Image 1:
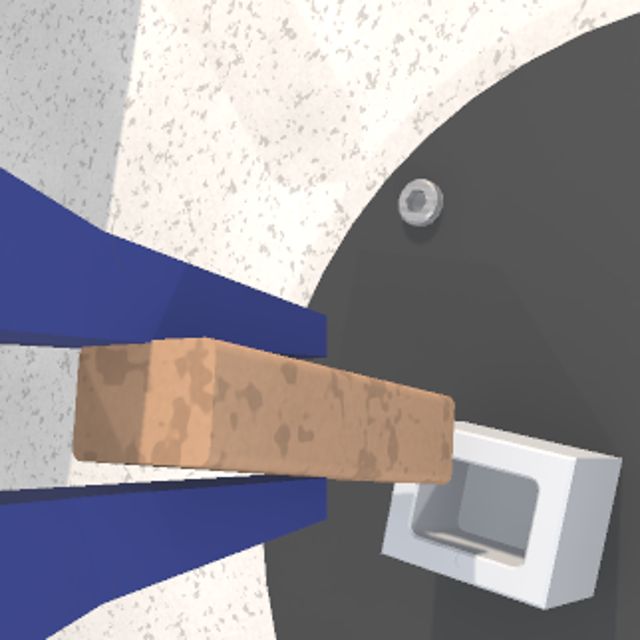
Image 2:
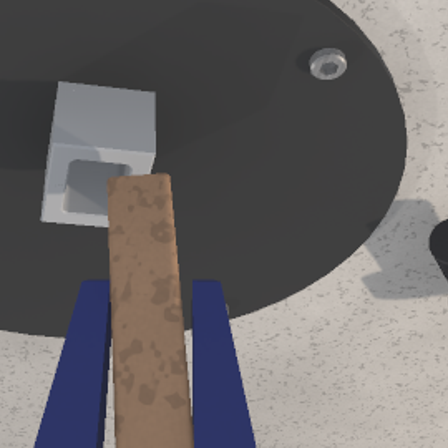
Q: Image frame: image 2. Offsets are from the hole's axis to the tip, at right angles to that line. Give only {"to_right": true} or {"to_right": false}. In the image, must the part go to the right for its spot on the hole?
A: {"to_right": false}

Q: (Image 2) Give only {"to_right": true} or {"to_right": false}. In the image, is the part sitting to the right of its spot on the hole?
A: {"to_right": true}

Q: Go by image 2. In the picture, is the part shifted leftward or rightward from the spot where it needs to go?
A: It's shifted rightward.

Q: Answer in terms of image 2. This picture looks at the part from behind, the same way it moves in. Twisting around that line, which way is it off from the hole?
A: Counterclockwise.

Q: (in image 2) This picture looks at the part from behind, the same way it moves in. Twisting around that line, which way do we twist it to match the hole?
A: Clockwise.

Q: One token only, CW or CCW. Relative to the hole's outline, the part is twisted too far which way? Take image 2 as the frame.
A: CCW

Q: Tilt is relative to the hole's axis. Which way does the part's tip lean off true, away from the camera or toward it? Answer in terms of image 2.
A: Toward

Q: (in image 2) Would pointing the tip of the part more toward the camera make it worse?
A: Yes

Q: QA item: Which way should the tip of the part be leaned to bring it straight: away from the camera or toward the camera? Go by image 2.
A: The tip should be leaned 3° away from the camera.

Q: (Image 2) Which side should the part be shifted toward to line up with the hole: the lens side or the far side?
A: the far side

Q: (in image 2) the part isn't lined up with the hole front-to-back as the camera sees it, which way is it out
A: forward, toward the camera

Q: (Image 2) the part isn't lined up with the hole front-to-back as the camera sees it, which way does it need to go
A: back, away from the camera

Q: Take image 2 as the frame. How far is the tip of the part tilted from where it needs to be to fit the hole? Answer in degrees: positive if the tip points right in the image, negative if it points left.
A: -3°

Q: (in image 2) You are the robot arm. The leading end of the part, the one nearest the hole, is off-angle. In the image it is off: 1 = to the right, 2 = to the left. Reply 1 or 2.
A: 2

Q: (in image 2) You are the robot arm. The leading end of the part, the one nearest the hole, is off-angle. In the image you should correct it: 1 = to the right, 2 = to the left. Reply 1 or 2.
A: 1
